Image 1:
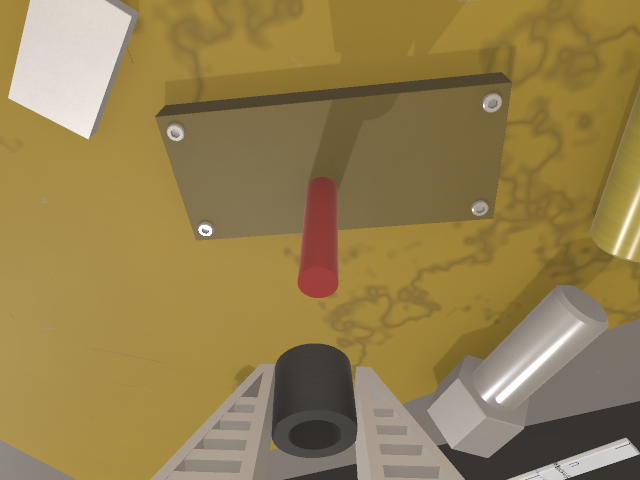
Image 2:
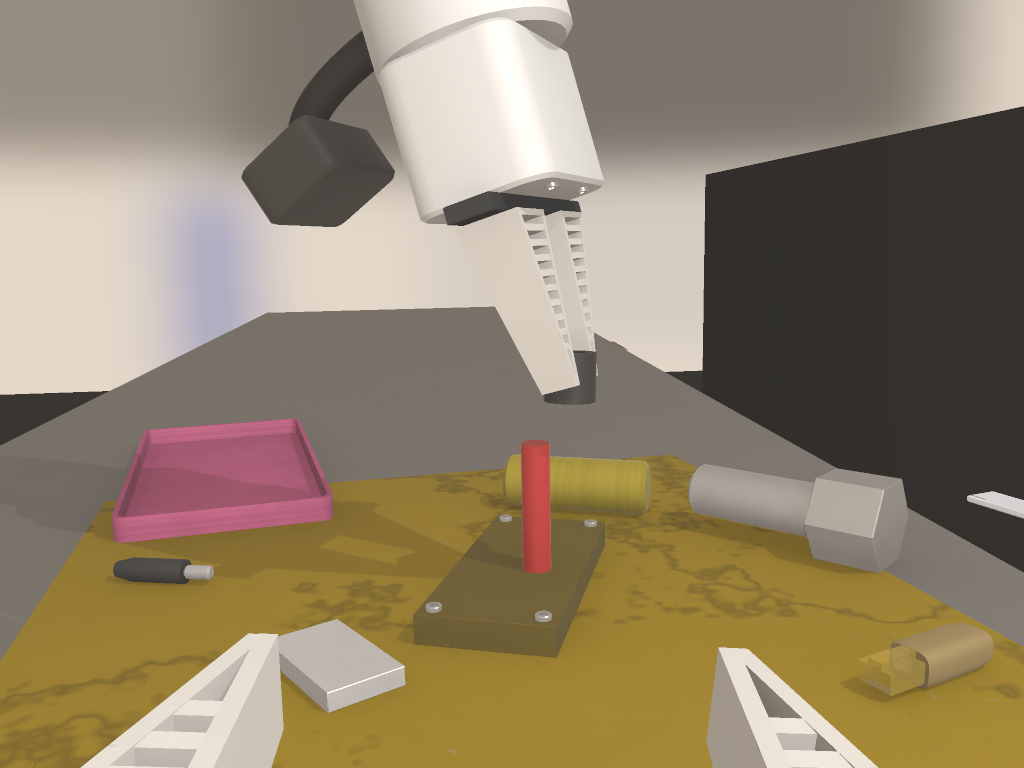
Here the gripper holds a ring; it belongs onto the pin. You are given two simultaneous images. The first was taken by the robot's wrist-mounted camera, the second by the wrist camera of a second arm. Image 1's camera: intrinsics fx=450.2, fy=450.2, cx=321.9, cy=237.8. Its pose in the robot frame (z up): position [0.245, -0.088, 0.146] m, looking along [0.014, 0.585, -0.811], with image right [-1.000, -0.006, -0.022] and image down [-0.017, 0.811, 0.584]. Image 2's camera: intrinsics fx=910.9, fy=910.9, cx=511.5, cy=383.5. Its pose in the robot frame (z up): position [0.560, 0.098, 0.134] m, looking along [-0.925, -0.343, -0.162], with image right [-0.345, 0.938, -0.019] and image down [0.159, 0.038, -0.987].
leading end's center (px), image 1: [312, 367]
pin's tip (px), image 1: [317, 283]
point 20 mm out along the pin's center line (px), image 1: [315, 341]
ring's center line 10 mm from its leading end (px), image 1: [314, 403]
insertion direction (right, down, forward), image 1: [0.02, -0.58, 0.81]
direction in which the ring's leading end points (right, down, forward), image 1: [-0.04, -0.59, 0.81]
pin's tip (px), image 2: [535, 442]
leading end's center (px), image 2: [569, 401]
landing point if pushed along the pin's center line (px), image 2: [570, 445]
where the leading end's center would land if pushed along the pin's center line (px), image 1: [315, 319]
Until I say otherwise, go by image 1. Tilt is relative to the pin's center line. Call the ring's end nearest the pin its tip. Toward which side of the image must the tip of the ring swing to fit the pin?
Right
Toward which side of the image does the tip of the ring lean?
Left
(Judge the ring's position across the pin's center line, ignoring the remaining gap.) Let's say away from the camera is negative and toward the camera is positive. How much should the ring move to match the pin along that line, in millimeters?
+13.7 mm
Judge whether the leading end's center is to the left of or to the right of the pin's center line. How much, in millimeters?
0.3 mm left
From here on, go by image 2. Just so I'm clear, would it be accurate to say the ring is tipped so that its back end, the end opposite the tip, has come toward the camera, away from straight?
No
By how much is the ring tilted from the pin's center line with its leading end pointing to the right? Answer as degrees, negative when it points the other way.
-1
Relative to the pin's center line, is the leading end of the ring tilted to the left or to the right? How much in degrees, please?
1° left
